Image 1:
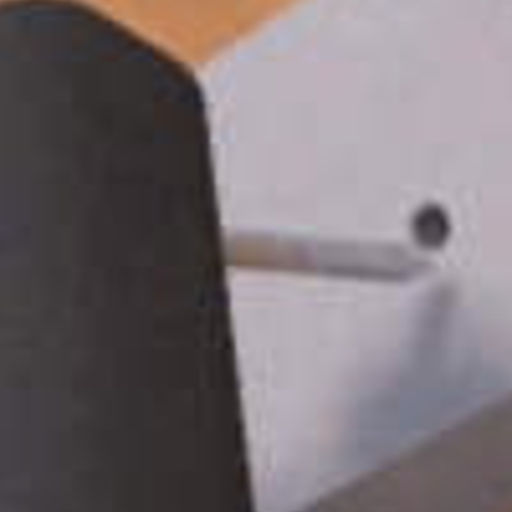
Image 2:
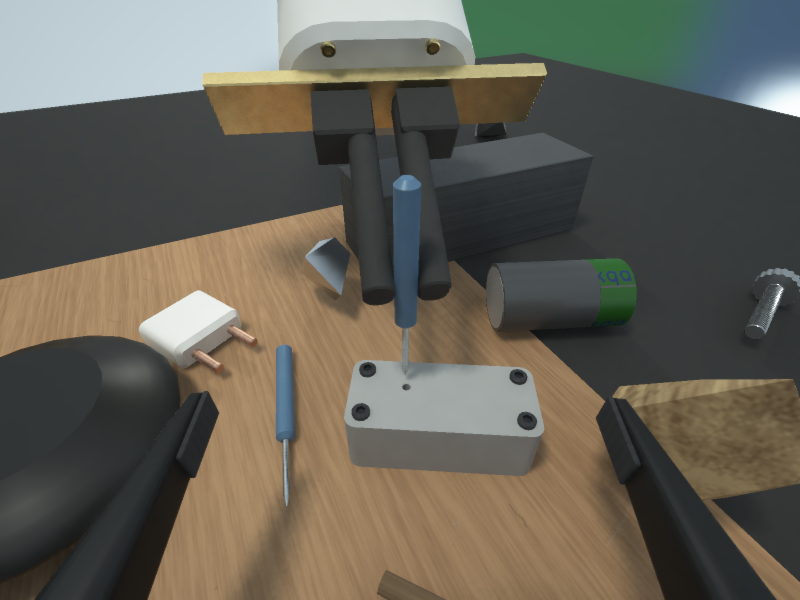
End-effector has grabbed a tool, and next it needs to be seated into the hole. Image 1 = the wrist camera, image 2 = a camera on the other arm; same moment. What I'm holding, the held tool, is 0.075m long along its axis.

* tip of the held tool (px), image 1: [433, 267]
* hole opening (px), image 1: [428, 228]
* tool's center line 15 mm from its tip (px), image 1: [280, 253]
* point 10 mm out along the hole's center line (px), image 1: [329, 217]
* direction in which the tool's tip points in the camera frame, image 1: [0.71, 0.06, 0.71]
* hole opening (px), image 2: [406, 386]
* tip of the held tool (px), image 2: [405, 375]
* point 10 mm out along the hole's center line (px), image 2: [406, 367]
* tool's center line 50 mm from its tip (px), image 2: [406, 260]
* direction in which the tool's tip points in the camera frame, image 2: [0.00, 0.78, 0.63]
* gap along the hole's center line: 2.3 mm
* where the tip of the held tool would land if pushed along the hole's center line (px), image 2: [404, 379]
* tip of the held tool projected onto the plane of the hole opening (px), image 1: [454, 269]
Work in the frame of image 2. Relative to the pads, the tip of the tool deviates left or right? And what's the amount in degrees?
0 degrees
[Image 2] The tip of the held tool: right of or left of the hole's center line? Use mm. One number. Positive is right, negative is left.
-0.6
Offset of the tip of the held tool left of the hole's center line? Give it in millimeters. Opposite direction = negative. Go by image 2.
0.6
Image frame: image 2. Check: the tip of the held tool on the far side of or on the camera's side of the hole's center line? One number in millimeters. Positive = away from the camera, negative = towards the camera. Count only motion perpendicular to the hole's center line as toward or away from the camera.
3.2
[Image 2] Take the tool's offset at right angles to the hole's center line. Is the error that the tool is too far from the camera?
Yes
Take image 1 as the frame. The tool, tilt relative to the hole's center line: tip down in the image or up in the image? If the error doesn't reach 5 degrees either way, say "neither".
neither
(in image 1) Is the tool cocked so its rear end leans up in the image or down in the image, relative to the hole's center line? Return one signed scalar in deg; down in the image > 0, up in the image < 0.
0
